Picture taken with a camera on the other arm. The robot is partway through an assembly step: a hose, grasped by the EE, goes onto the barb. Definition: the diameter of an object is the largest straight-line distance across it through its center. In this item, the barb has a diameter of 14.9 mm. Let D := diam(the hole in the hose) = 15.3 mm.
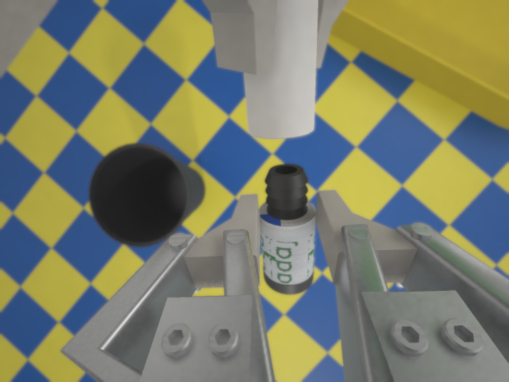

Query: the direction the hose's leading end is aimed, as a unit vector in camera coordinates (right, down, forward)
[0.08, 0.90, 0.44]

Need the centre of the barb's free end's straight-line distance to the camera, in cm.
8.1 cm

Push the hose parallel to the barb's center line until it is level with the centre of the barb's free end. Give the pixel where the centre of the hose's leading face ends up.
[281, 167]

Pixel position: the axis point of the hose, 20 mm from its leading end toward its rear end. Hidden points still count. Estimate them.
[278, 60]

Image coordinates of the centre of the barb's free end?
[286, 169]

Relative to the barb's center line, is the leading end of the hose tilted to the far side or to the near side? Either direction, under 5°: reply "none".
none

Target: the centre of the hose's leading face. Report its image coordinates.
[280, 130]

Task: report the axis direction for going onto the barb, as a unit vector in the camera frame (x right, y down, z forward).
[0.08, 0.90, 0.44]

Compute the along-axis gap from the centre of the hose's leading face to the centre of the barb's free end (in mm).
13

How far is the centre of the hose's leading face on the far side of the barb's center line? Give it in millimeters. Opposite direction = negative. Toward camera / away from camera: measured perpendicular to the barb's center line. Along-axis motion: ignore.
2

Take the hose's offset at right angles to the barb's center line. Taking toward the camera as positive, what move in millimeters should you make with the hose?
2 mm

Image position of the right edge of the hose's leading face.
[313, 128]
